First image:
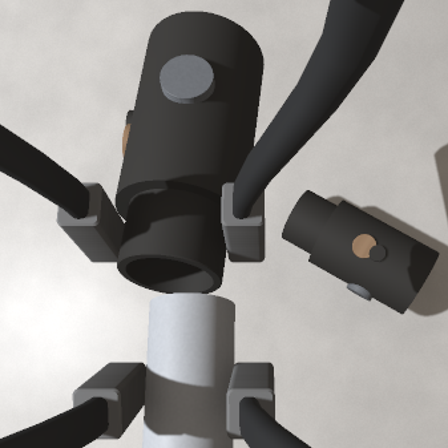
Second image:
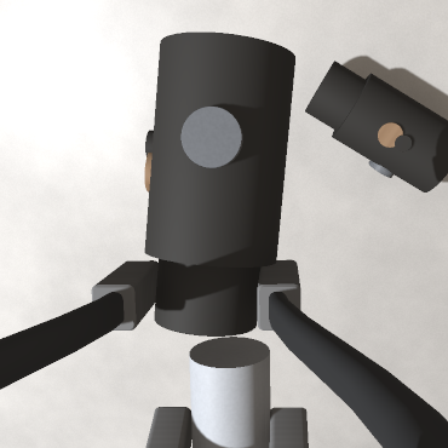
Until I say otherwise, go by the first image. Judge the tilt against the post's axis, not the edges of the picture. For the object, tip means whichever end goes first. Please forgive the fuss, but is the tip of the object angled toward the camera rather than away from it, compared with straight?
Yes
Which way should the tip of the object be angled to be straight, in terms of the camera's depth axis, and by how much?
Away from the camera, 4°
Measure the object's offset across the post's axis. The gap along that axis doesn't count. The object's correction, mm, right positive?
6 mm
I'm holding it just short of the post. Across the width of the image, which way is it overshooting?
To the left.
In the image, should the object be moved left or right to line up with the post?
Right
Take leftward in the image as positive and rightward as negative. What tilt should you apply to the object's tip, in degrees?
-6°
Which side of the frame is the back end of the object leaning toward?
Right
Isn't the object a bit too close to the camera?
No
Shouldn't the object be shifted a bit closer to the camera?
Yes
